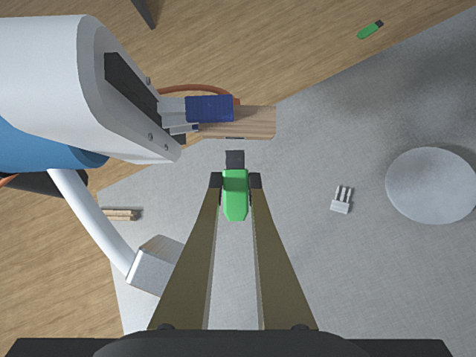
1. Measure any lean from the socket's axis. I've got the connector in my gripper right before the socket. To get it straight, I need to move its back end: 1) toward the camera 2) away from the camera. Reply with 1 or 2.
1
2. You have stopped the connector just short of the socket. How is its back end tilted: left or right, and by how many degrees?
Right, 3°
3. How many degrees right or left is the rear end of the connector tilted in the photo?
3° right.
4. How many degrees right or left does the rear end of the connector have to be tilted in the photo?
3° left.
